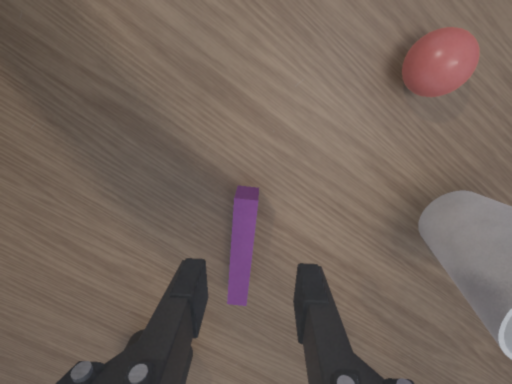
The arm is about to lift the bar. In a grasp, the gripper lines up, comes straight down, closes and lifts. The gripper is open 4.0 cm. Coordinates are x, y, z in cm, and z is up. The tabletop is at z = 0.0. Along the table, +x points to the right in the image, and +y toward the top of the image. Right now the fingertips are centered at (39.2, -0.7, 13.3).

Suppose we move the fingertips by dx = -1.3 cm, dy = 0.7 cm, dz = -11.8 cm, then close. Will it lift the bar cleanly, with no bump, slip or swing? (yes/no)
no
